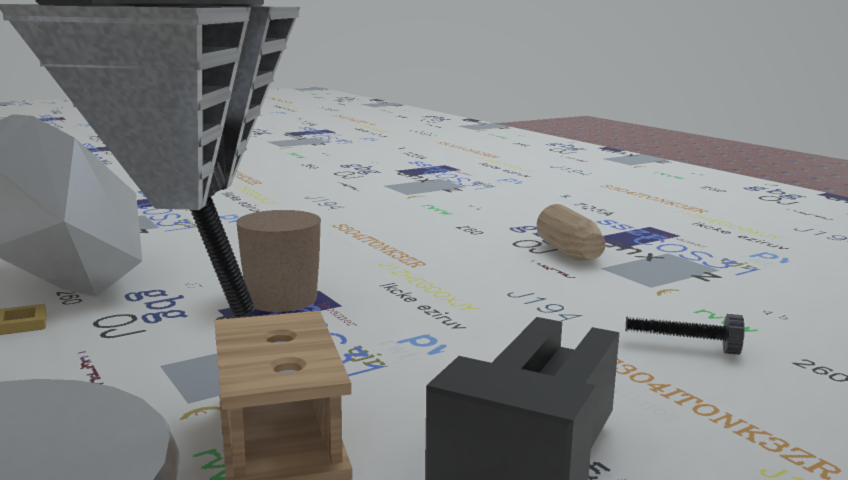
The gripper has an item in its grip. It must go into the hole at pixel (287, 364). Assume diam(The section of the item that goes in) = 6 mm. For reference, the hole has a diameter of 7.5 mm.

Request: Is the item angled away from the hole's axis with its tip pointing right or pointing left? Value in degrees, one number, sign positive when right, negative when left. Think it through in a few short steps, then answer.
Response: Tip at [244, 311]
30 mm back along its center line: [203, 210]
If it were straight, that would be at [237, 196]
The difference has a component of 34.0 px left
At about 4.29 px/mm, that's 34.0 / 4.29 = 7.9 mm
Its tail end leans asin(7.9 / 30) = 15° that way, so its tip points right
Answer: +15

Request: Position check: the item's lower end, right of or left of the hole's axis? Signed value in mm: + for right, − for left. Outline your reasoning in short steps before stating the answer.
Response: Tip at [244, 311], hole at [287, 364]
Gap along the axis ≈ 16.7 mm
Pushed straight in, it lands at [247, 371]
Its miss has a component of 40.7 px left
Scale that way ≈ 3.88 px/mm
Offset = 40.7 / 3.88 = 10.5 mm
Answer: -10.5

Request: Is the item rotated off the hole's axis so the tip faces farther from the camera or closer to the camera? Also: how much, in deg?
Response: 12 degrees farther

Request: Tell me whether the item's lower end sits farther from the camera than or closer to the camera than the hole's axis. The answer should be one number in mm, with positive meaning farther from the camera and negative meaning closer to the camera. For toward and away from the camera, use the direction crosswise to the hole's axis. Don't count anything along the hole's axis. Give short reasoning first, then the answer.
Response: Tip at [244, 311], hole at [287, 364]
Gap along the axis ≈ 16.7 mm
Pushed straight in, it lands at [247, 371]
Its miss has a component of 3.1 px closer to the camera
Scale that way ≈ 1.63 px/mm
Offset = 3.1 / 1.63 = 1.9 mm
Answer: -1.9

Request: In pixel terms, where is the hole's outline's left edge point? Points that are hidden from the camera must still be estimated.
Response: [273, 365]

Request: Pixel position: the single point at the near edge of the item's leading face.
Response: [244, 317]

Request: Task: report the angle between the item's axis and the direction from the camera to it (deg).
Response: 59

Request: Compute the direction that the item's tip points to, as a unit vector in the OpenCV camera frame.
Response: [0.21, 0.84, 0.50]

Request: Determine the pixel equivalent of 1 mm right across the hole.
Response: 3.8
